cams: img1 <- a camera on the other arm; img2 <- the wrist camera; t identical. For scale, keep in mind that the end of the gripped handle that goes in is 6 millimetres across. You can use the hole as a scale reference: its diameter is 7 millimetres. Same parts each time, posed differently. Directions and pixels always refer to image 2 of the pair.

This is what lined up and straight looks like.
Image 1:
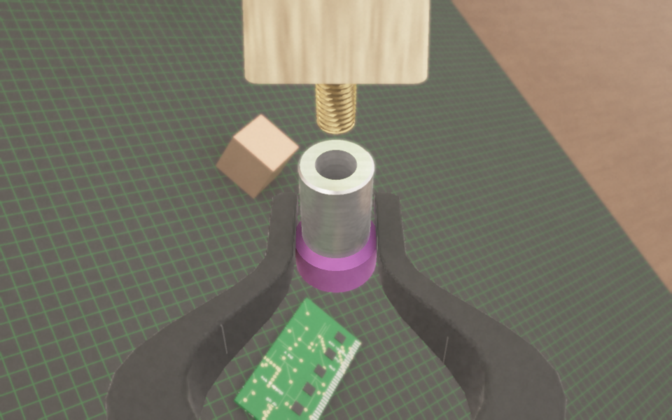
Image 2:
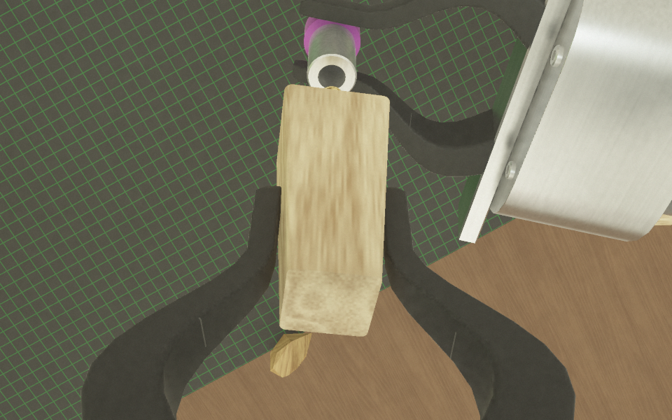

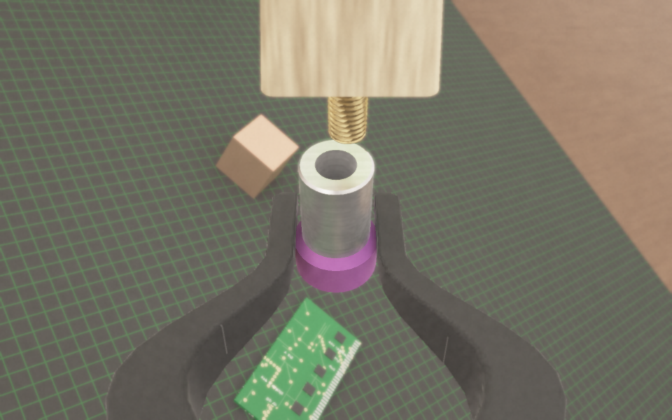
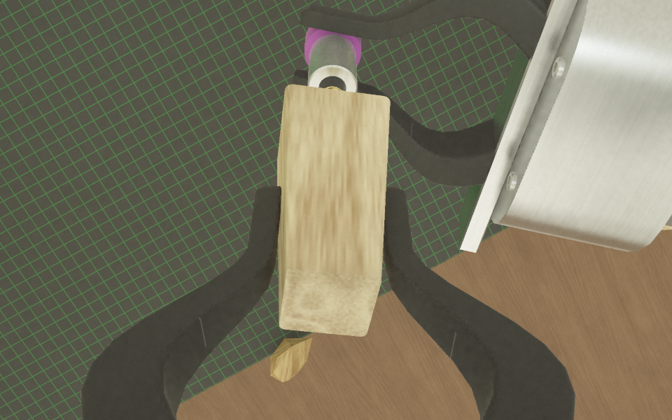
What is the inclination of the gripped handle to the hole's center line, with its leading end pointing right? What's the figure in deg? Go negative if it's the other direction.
0
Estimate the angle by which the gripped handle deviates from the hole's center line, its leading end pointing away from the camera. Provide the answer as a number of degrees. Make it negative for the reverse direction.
0
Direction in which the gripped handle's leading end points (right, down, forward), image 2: [0.00, -0.65, 0.76]

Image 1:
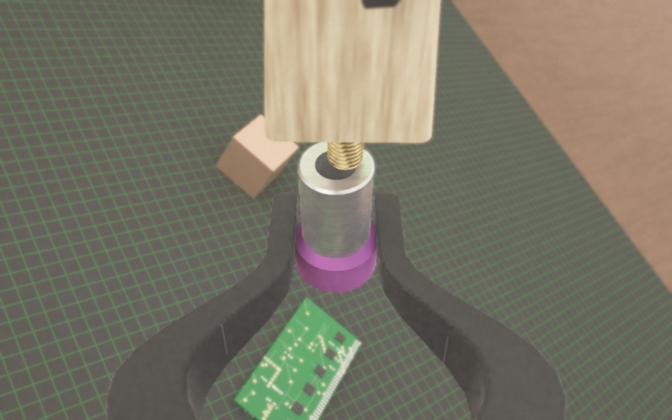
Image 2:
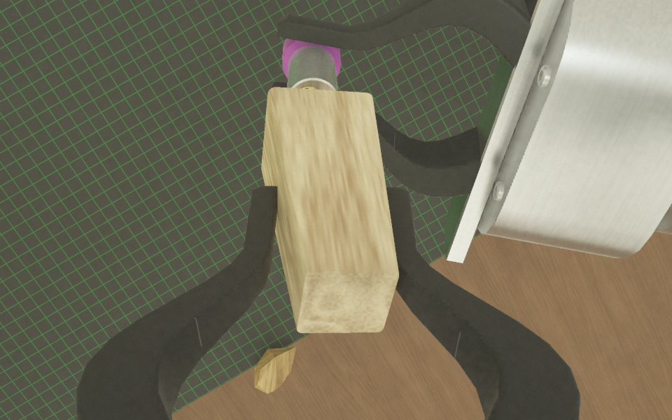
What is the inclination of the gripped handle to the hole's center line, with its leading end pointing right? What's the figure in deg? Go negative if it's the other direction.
-5
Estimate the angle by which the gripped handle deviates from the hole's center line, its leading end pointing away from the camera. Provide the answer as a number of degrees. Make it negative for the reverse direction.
0
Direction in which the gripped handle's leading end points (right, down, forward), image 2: [-0.13, -0.65, 0.75]

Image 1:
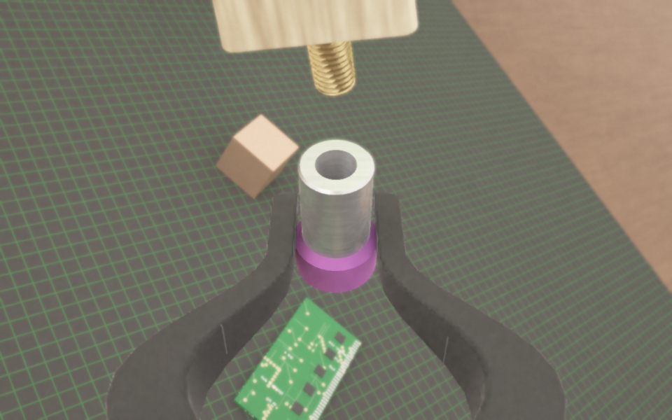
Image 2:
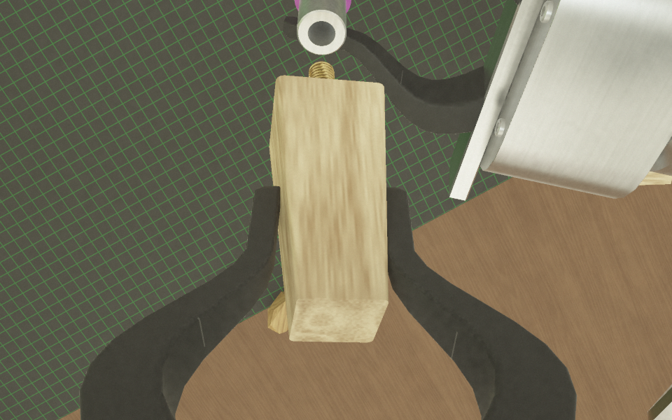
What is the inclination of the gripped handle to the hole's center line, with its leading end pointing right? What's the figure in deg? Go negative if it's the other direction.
-4
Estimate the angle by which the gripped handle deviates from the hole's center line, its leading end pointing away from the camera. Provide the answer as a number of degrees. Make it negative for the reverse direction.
-7
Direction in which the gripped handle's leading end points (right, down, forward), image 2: [-0.06, -0.78, 0.62]

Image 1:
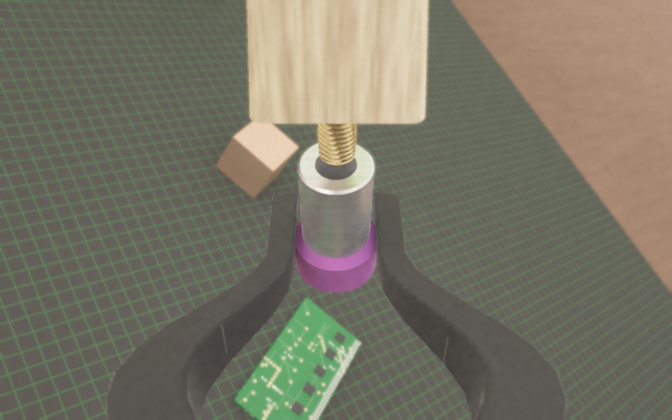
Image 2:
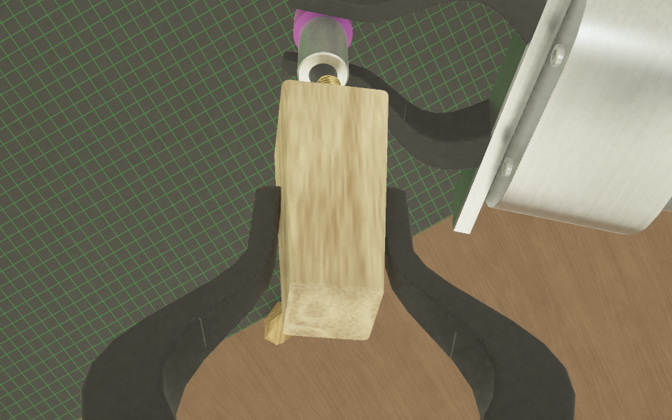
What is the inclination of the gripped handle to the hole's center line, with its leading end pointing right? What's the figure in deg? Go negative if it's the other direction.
0
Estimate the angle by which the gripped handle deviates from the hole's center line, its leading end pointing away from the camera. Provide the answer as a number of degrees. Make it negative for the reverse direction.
0
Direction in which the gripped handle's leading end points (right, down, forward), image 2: [-0.02, -0.71, 0.70]

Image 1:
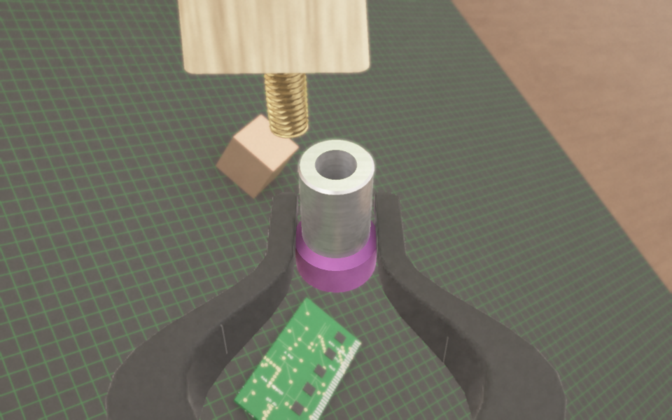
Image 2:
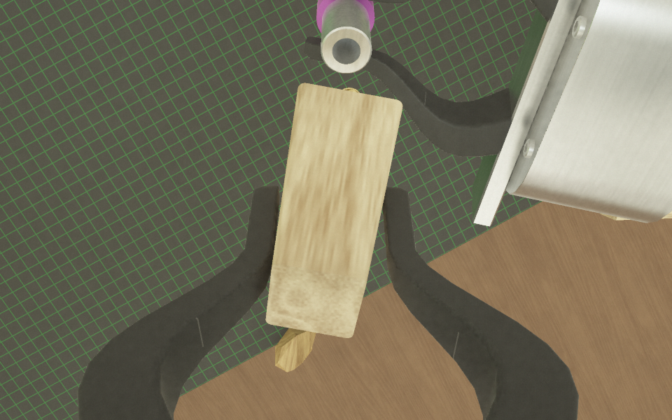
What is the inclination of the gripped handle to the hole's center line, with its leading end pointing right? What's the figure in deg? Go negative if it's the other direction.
6
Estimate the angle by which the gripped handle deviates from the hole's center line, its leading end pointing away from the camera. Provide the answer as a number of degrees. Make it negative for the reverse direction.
0
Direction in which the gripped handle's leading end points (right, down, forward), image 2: [0.11, -0.64, 0.76]
